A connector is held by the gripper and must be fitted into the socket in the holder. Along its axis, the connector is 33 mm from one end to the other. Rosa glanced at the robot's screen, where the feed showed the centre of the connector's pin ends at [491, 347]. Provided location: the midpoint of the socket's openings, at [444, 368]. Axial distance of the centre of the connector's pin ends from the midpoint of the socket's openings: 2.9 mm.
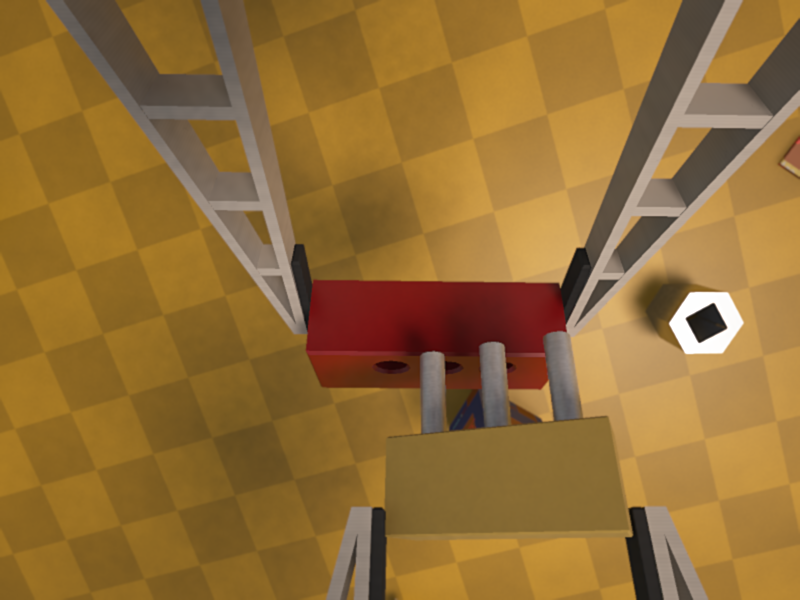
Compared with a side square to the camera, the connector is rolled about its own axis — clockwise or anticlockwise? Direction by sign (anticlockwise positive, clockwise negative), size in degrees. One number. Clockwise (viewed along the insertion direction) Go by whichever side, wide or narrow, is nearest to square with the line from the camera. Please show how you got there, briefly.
Across its leading end, its midline runs from [422, 357] to [568, 335]
Square to the camera, that would run from [417, 351] to [569, 342]
So it's rolled about 14° anticlockwise
Final answer: 14

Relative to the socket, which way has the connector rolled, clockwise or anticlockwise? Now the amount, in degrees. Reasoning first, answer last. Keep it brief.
Across its leading end, its midline runs from [422, 357] to [568, 335]
Matched to the socket, that would run from [416, 346] to [566, 347]
So it's rolled about 25° anticlockwise
Final answer: anticlockwise, 25°

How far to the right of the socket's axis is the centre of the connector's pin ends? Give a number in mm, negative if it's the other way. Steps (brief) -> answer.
Leading end at [491, 347], socket at [444, 368]
Gap along the axis ≈ 2.9 mm
Pushed straight in, it lands at [490, 332]
Its miss has a component of 47.5 px to the right
Scale that way ≈ 4.82 px/mm
Offset = 47.5 / 4.82 = 9.9 mm
Final answer: 9.9

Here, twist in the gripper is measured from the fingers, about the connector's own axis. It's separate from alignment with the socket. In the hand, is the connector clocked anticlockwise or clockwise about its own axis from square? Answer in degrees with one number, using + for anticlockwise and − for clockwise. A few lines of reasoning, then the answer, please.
Across its leading end, its midline runs from [422, 357] to [568, 335]
Square in the fingers, that would run from [416, 348] to [567, 345]
So it's rolled about 20° anticlockwise
Final answer: 20

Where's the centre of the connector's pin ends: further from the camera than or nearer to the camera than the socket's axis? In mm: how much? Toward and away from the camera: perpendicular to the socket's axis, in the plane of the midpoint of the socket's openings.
nearer, 18.4 mm

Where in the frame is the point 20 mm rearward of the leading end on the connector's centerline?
[500, 455]

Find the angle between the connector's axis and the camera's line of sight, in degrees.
68°

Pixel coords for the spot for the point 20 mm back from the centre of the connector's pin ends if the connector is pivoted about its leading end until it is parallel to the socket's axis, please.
[500, 455]
